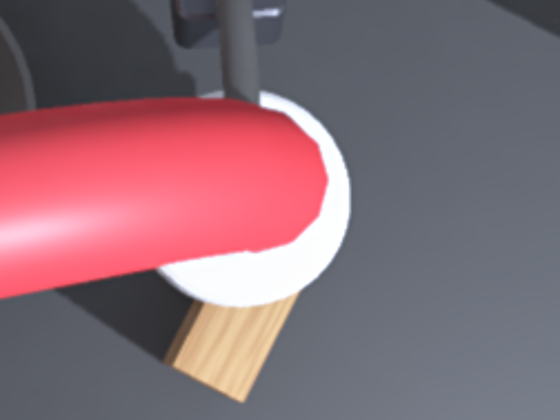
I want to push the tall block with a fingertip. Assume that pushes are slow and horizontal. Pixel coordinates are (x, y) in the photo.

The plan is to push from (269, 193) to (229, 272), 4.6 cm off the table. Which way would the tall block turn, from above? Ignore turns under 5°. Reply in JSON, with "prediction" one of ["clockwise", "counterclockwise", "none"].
{"prediction": "counterclockwise"}
